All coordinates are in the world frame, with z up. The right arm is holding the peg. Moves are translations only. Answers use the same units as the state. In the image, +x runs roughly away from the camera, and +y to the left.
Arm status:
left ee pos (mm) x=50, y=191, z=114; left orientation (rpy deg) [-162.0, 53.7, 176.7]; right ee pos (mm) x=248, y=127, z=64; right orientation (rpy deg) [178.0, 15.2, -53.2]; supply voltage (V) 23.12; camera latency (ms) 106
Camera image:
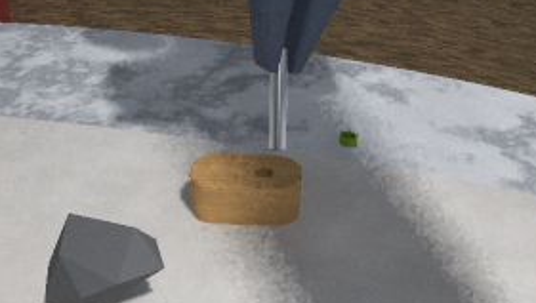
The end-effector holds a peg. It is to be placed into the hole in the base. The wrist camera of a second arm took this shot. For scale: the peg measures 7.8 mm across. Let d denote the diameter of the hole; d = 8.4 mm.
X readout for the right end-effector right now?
248
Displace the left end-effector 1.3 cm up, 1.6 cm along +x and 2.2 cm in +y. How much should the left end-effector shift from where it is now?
x=16, y=22, z=13
